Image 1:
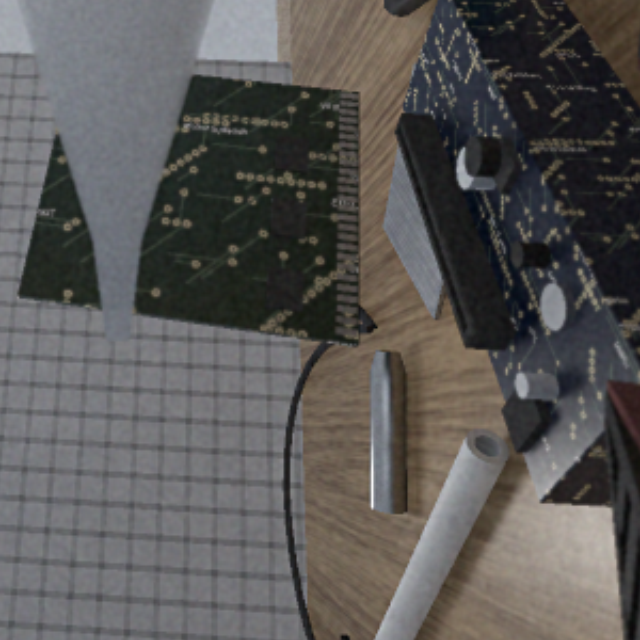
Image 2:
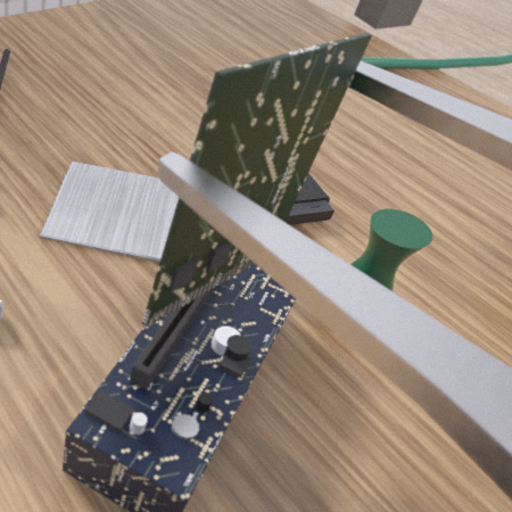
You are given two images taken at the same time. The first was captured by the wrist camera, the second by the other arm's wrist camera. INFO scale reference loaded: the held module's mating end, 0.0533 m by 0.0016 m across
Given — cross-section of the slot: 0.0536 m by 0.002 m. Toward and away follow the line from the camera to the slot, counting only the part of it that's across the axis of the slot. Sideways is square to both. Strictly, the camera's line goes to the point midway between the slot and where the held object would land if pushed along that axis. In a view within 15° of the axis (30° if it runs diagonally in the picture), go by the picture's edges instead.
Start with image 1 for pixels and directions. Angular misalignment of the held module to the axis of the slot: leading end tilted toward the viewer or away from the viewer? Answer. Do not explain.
toward
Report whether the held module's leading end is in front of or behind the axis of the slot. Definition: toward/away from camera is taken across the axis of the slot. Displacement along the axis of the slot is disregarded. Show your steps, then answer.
Image 1: leading end at [358, 208], slot at [427, 215]
Image 2: leading end at [211, 286], slot at [186, 306]
Let g be the gap along the axis, d the offset away from image 1's camera, and s the offset downward in image 1
s ≈ -0.8 mm
In image 1 it looks 12.0 mm out along the axis: 0.94 g + 0.34 d = 12.0
In image 2 it looks 4.7 mm across the axis (right is positive): -0.55 d - 0.84 s = 4.7
Solving: g = 15.4 mm, d = -7.3 mm
Final answer: in front
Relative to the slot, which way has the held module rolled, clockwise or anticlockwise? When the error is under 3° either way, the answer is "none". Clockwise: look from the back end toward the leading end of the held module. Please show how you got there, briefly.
Across its leading end, its midline runs from [358, 342] to [358, 97]
Matched to the slot, that would run from [369, 322] to [350, 121]
So it's rolled about 17° clockwise
Final answer: clockwise
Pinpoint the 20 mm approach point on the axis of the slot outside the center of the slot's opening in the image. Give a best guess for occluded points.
[325, 211]
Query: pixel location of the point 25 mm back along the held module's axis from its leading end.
[226, 192]
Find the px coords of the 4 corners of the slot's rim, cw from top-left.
[399, 125], [466, 325], [463, 332], [397, 132]
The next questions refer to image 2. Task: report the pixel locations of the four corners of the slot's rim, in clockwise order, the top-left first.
[218, 255], [224, 258], [148, 366], [142, 363]
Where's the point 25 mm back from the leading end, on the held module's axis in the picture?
[242, 207]
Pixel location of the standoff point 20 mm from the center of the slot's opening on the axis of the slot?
[202, 256]
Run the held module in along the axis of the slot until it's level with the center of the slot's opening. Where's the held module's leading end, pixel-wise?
[198, 324]
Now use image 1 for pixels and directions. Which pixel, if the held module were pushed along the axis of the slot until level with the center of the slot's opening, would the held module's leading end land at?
[442, 212]
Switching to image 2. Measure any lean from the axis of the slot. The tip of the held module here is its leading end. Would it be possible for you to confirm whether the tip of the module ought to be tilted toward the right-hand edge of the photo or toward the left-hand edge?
It ought to be tilted toward the right-hand edge.
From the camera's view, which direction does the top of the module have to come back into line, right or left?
Left
